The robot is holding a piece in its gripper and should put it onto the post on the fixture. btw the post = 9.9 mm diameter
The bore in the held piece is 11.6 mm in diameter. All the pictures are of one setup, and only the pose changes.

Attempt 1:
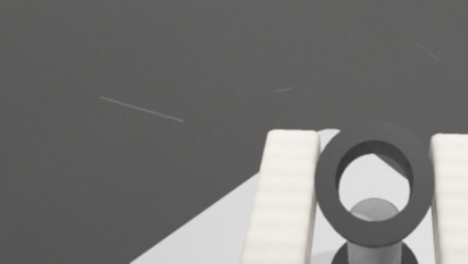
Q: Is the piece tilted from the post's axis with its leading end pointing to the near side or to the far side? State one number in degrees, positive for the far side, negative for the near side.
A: 28.8
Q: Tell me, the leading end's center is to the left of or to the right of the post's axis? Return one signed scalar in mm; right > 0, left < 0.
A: 0
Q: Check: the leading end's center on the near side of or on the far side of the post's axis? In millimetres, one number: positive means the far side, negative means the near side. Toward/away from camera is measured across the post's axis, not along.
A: -1
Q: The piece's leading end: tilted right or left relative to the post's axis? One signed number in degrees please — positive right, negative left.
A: -0.2

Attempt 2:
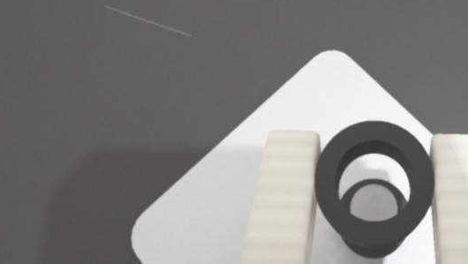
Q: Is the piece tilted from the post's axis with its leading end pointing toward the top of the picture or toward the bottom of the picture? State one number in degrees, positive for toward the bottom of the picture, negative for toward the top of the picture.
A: 0.0
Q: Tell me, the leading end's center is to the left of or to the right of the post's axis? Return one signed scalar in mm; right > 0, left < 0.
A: 0
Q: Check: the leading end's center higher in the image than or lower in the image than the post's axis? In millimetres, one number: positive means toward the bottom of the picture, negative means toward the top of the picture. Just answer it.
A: 0
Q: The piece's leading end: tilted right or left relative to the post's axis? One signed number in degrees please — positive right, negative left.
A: 0.0

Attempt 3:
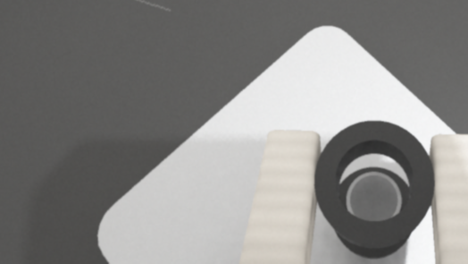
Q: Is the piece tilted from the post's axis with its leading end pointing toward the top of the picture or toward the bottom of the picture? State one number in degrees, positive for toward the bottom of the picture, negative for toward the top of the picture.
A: 0.0
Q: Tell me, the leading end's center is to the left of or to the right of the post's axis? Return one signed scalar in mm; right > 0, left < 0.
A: 0
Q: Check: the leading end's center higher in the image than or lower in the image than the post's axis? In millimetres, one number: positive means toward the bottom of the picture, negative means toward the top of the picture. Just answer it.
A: -1
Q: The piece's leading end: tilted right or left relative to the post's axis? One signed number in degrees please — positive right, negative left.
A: 0.0

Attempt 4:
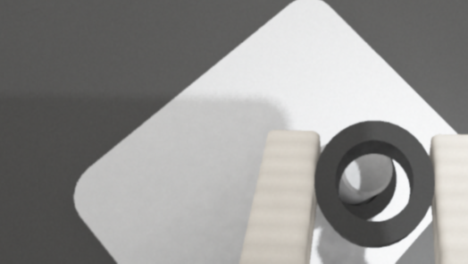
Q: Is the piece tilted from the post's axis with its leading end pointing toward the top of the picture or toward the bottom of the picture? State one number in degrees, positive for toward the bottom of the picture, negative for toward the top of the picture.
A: 3.6
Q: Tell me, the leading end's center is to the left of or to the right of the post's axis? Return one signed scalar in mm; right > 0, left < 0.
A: 0
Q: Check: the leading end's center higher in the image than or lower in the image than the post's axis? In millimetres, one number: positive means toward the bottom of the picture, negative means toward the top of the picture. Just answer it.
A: 5
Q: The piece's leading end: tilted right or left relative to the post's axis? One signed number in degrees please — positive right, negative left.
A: 7.9

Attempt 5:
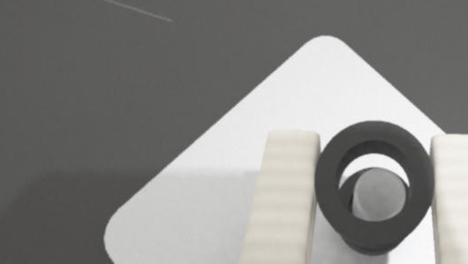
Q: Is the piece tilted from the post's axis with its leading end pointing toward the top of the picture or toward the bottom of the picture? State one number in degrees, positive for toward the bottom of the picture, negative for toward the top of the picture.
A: -2.3
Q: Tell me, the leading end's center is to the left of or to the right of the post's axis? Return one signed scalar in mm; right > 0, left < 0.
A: -2
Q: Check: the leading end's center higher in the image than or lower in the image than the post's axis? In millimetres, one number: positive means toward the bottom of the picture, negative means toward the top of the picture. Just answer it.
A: 2
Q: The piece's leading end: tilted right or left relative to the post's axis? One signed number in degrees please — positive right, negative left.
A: 2.6

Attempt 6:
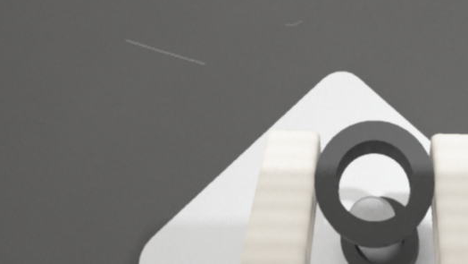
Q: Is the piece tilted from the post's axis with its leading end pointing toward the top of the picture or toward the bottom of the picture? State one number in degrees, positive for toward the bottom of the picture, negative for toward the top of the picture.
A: -6.2
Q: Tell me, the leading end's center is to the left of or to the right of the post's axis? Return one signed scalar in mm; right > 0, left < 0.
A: 3
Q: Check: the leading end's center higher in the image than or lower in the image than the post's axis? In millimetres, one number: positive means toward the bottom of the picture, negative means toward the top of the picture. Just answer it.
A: 0
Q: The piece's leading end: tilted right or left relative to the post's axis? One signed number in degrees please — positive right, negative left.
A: -5.9
